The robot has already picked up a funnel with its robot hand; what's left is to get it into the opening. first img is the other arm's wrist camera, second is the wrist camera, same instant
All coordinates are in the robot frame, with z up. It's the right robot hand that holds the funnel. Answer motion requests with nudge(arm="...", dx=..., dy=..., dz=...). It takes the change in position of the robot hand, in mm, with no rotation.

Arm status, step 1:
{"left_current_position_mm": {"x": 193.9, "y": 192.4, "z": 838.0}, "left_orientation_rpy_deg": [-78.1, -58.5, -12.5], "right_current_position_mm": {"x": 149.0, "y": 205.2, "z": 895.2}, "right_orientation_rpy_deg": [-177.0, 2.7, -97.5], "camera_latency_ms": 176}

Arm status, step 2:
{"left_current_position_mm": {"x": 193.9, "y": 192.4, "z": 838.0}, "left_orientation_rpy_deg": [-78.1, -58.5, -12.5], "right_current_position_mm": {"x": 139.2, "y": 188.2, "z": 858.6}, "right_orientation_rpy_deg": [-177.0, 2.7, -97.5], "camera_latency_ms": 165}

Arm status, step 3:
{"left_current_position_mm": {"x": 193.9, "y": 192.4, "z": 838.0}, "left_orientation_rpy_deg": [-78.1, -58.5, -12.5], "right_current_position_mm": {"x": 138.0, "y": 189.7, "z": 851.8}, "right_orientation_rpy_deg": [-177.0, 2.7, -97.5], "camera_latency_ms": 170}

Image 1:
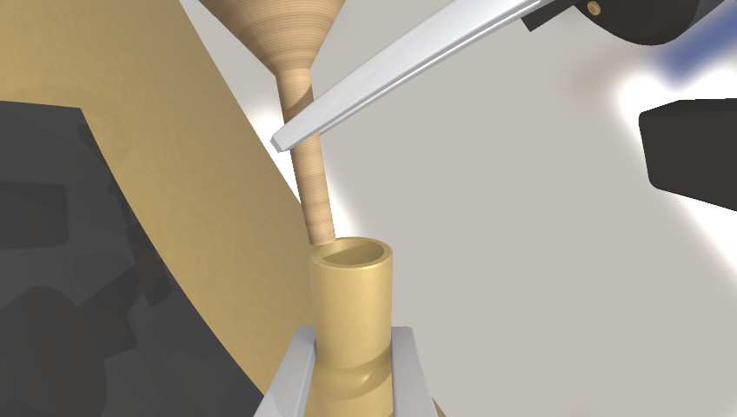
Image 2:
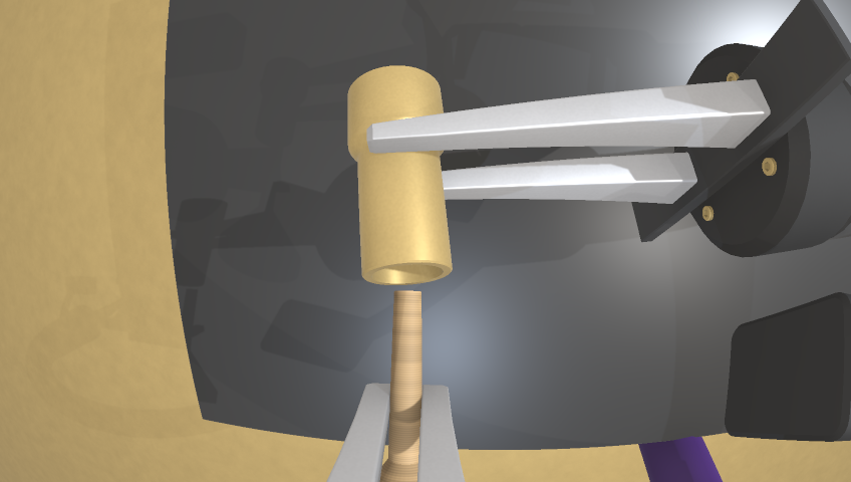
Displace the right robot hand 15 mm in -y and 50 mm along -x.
nudge(arm="right", dx=-50.0, dy=-15.0, dz=0.0)
